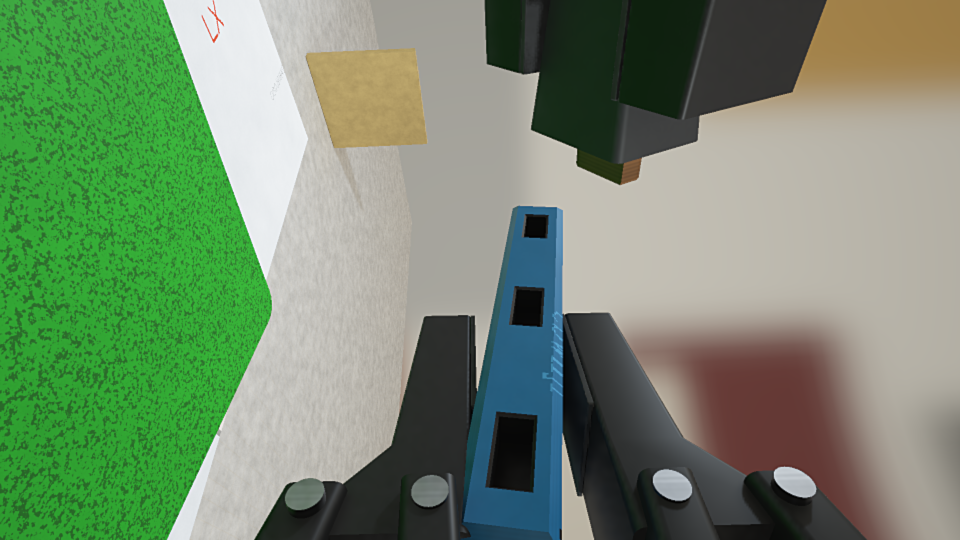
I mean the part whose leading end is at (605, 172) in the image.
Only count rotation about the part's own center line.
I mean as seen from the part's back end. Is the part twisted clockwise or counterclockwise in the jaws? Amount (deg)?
0°
